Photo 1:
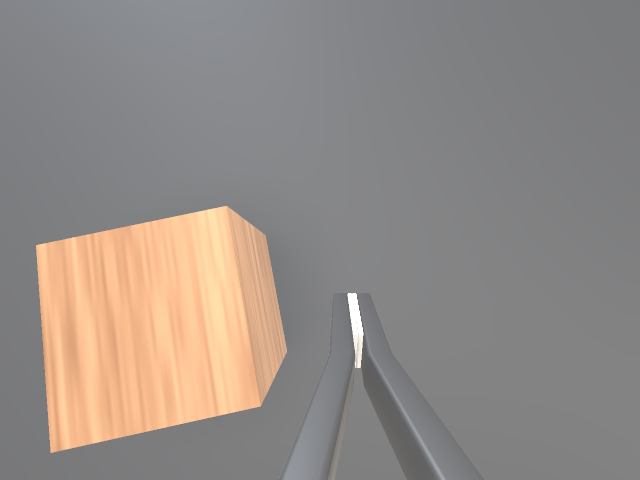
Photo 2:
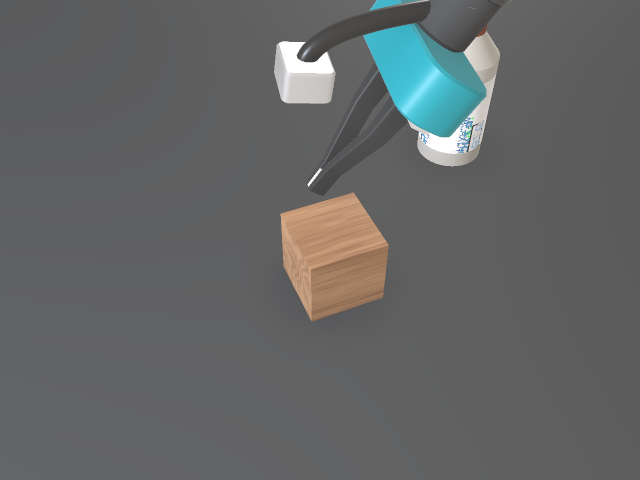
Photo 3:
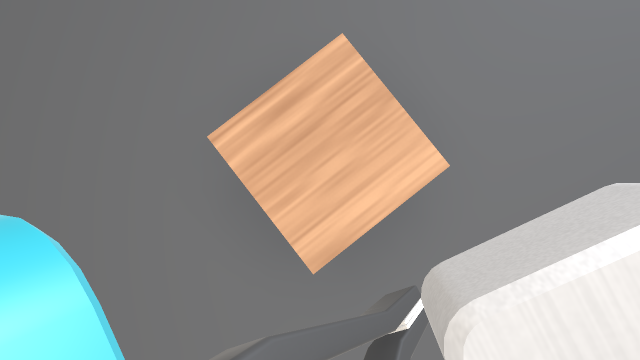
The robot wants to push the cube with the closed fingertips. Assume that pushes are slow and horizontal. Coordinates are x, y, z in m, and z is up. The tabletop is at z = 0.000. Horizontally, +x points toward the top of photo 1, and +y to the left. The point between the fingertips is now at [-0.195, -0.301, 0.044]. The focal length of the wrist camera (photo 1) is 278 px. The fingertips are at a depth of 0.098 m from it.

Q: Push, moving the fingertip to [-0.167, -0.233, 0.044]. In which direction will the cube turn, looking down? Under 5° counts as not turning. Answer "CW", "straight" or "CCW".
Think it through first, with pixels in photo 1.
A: The push goes from [351, 309] to [165, 231].
In photo 1, it goes mostly left.
The center of mass is at [190, 310]. Projected to the push's height, it's at [172, 315].
The push's line passes above the center of mass.
Pushing left, above the center of mass, turns it counterclockwise.
Answer: CCW

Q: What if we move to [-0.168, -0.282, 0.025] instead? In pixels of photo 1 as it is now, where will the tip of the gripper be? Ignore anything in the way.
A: [301, 240]
